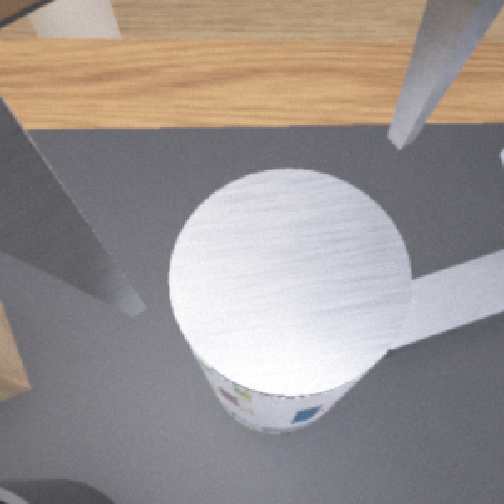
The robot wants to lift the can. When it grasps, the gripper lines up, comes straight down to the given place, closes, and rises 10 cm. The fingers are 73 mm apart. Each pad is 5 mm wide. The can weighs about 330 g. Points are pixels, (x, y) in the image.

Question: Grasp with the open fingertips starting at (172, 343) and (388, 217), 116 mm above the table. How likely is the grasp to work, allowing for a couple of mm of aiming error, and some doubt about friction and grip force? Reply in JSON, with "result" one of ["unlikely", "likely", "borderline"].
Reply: {"result": "likely"}
